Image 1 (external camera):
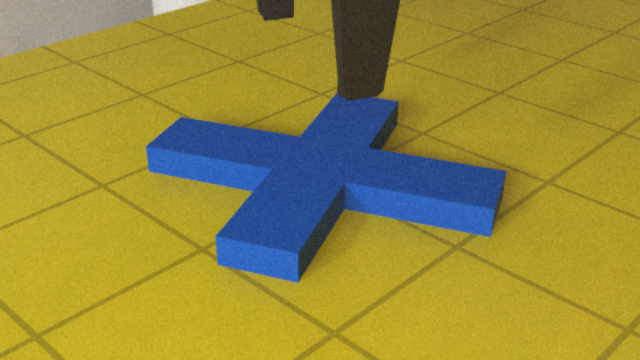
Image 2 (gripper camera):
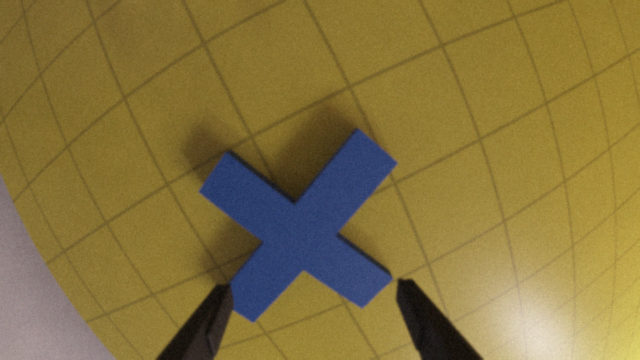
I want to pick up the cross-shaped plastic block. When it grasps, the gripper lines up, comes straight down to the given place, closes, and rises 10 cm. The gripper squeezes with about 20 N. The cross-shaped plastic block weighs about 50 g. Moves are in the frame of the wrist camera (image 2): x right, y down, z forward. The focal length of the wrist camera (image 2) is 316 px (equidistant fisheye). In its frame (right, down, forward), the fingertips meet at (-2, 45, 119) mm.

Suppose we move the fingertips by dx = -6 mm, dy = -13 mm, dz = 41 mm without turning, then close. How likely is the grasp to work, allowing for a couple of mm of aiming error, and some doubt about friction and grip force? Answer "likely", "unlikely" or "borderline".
borderline

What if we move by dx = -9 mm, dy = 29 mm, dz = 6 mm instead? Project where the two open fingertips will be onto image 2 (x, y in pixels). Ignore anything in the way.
(221, 346) and (368, 345)
